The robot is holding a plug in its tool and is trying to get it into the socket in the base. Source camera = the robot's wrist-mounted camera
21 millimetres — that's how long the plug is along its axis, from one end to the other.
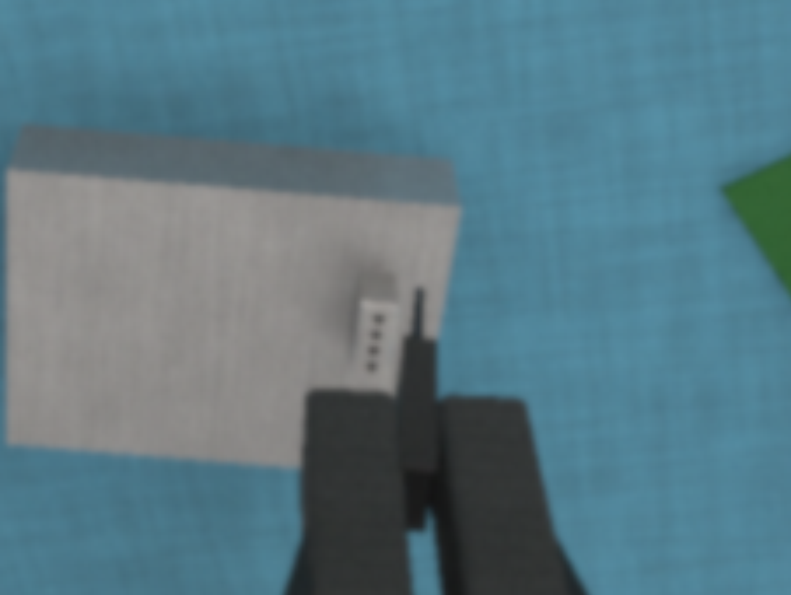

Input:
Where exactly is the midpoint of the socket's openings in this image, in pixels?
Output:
(374, 343)

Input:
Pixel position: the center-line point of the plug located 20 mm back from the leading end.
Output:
(412, 494)

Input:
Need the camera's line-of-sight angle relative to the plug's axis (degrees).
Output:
53.7 degrees

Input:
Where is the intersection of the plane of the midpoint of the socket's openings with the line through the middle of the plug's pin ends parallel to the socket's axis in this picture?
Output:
(409, 257)

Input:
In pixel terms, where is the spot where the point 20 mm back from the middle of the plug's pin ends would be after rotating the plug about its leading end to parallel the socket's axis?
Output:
(437, 475)

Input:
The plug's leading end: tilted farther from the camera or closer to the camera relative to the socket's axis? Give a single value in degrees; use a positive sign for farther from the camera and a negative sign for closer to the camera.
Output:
-8.0

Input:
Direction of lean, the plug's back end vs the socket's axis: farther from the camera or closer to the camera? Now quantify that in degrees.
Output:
Farther, 8.0 degrees

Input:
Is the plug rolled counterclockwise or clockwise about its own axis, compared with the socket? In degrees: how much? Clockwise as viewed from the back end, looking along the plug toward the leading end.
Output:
Counterclockwise, 2.6 degrees

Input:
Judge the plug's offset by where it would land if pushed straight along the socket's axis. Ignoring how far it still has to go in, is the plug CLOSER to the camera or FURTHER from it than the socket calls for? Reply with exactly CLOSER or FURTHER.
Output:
CLOSER

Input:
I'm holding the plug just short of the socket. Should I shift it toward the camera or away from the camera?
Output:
I should shift it away from the camera.

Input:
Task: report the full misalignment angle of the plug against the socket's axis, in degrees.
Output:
10.9 degrees
